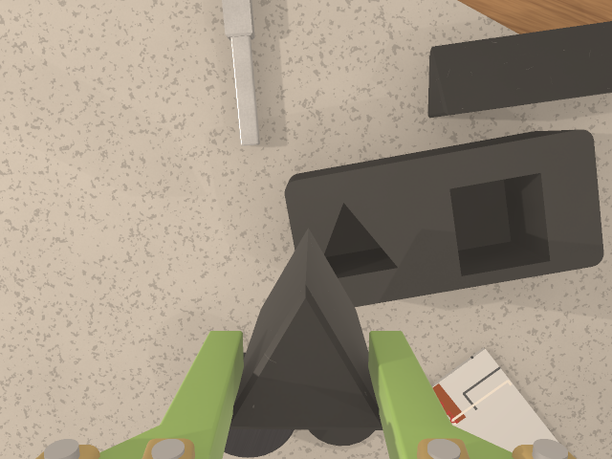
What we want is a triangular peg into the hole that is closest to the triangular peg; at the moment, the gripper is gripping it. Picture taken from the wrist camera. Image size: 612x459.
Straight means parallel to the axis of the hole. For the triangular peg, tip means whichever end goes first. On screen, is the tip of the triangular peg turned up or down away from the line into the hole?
down

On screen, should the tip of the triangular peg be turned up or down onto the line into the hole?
up

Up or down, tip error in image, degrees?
Down 2°

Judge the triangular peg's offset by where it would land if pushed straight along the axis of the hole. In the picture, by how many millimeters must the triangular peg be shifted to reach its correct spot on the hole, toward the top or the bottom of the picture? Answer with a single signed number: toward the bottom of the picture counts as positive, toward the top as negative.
-5 mm

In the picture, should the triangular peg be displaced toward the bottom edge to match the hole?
No

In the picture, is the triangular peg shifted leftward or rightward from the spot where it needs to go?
It's shifted leftward.

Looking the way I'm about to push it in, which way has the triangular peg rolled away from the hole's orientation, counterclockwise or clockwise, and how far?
Clockwise, 10°.

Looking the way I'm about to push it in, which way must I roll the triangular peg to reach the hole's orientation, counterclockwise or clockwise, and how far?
Counterclockwise, 10°.

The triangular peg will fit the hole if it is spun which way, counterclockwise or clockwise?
counterclockwise
